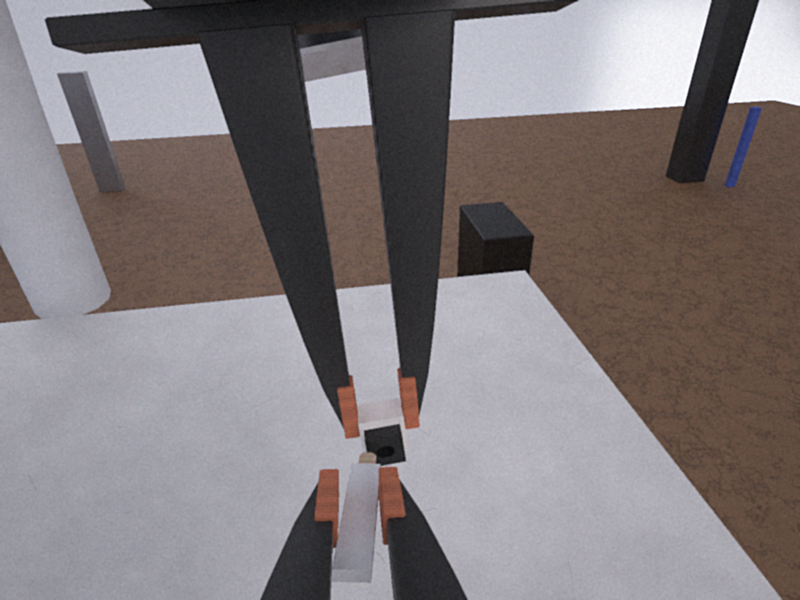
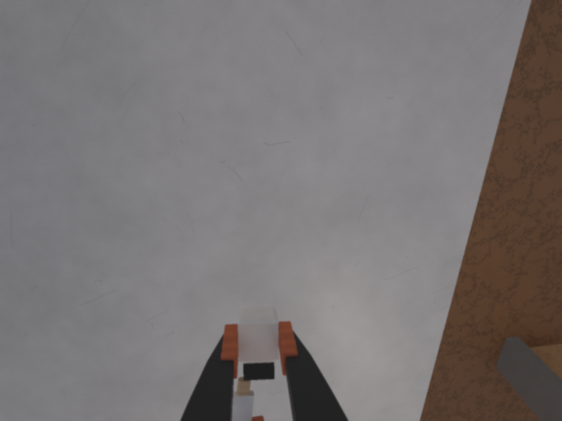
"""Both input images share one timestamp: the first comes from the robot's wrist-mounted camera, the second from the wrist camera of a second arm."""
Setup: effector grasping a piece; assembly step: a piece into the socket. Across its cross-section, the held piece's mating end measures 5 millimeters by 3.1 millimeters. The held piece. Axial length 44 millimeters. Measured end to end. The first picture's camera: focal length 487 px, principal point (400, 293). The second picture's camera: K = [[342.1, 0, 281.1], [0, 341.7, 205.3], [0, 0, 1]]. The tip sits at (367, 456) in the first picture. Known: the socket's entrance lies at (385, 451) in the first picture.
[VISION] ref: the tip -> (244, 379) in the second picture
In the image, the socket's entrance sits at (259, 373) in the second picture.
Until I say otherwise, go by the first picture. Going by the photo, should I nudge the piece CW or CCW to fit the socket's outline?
Nudge it 9° CCW.
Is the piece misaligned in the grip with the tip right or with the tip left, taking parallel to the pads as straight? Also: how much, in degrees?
right, 6°
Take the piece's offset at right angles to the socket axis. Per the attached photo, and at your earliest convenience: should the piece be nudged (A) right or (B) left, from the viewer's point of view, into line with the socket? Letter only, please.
A
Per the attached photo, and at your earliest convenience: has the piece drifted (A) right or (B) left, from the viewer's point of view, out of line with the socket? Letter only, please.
B
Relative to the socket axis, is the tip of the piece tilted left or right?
right
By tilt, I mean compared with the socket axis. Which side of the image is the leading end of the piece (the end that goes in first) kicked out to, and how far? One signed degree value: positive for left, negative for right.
-7°
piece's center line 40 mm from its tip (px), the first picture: (353, 561)
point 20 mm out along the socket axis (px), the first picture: (391, 492)
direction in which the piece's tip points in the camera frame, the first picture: [0.01, -0.24, 0.97]
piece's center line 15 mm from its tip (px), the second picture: (240, 415)
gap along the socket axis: 1.8 mm
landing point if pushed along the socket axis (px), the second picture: (244, 374)
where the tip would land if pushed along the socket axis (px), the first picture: (367, 453)
